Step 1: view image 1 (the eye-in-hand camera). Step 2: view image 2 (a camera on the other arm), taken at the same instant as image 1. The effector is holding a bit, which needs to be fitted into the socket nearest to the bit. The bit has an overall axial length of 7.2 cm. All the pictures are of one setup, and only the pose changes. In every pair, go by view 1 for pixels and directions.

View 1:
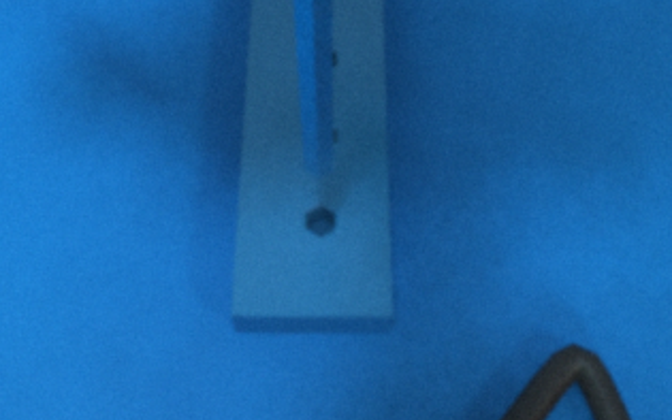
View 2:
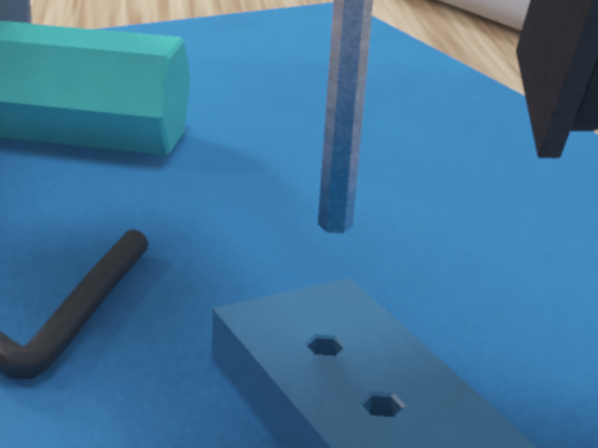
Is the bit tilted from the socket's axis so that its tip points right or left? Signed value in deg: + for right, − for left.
0
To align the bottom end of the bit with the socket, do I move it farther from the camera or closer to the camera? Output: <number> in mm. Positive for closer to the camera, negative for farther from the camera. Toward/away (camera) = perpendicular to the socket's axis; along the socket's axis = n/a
0.0
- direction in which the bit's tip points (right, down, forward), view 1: [0.00, 0.56, 0.83]

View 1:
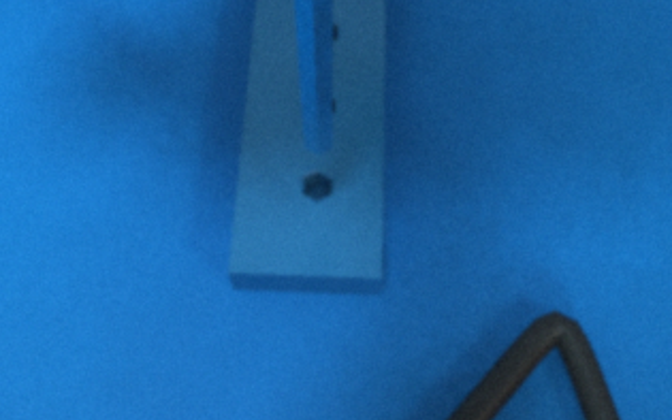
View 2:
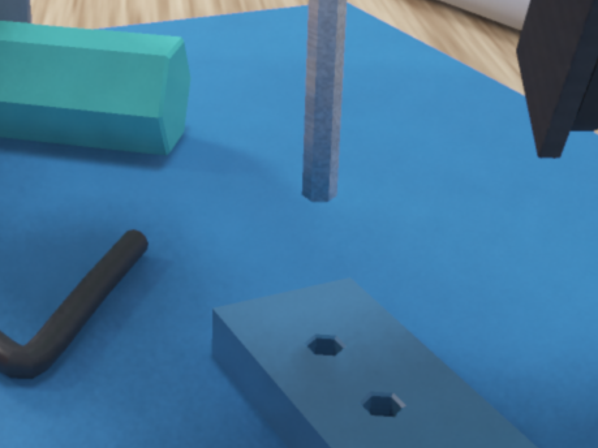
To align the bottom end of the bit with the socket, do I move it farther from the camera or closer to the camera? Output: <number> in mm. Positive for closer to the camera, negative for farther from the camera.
-3.6
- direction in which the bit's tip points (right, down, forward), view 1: [0.00, 0.51, 0.86]
